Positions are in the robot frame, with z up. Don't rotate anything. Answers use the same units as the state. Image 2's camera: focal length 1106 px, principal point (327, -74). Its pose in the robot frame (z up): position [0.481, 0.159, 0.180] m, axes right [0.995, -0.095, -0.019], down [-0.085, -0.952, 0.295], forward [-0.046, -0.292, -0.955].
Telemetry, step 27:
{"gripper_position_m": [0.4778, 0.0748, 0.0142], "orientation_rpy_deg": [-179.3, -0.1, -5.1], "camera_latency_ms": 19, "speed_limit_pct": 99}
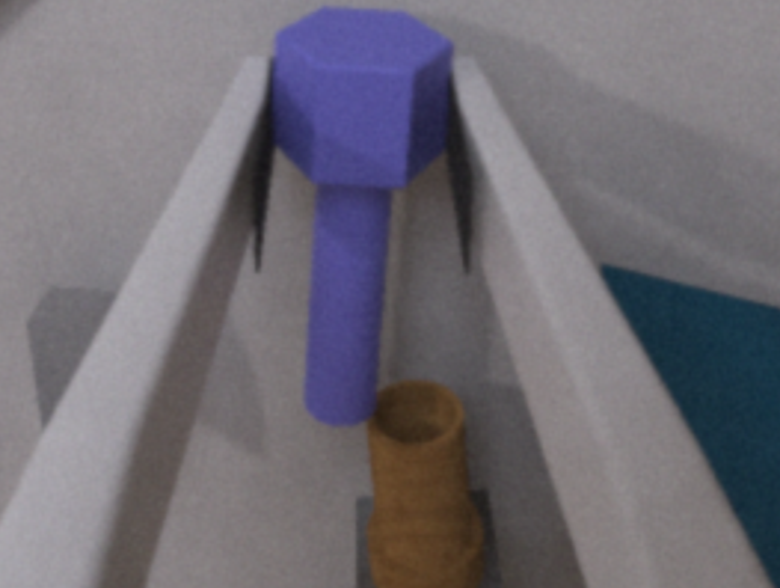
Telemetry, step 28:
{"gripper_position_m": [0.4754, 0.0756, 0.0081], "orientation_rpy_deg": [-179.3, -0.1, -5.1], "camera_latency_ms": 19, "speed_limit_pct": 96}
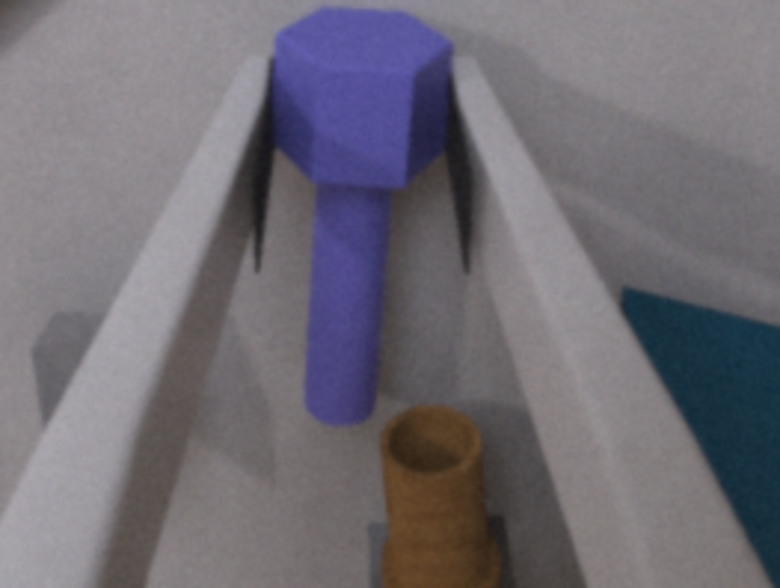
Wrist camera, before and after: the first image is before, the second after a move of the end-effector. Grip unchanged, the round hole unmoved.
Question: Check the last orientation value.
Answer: [-179.3, -0.1, -5.1]
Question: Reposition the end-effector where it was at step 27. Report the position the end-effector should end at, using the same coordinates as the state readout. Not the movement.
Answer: [0.4778, 0.0748, 0.0142]
